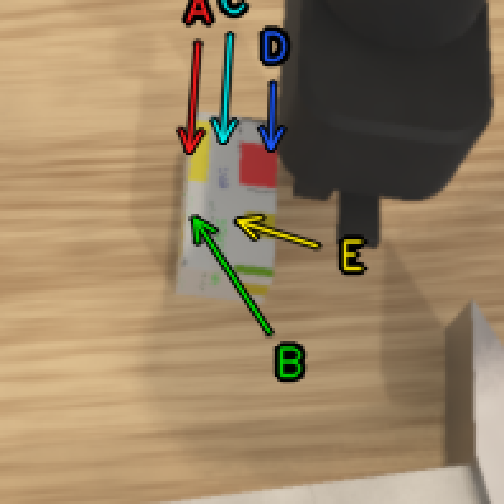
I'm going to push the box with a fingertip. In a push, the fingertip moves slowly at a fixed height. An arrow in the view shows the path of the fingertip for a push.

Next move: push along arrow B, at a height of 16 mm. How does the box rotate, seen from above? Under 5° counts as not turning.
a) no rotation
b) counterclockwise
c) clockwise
c

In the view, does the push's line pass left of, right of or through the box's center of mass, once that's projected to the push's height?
Left of it

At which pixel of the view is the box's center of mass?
(227, 206)

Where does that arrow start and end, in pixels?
From (269, 332) to (194, 219)
